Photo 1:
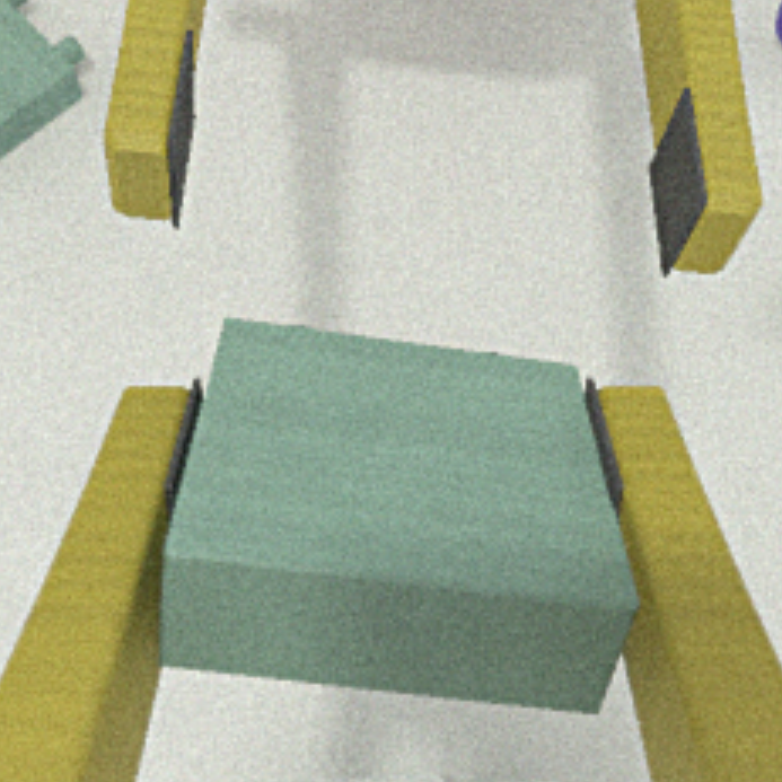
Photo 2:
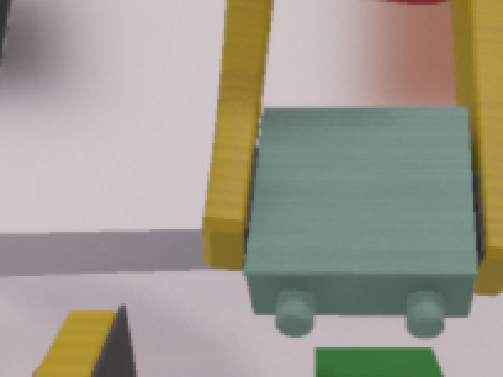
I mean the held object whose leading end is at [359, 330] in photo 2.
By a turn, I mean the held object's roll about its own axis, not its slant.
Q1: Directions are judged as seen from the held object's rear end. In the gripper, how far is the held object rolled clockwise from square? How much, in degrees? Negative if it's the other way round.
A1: 9.0
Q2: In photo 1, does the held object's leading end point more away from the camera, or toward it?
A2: Away
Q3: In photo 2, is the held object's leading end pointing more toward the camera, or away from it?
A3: Toward
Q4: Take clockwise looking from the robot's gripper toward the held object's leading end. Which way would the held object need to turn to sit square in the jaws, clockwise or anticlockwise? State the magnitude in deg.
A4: Anticlockwise, 9.0 degrees
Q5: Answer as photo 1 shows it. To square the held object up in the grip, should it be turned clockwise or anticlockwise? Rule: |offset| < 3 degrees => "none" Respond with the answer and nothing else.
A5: Anticlockwise
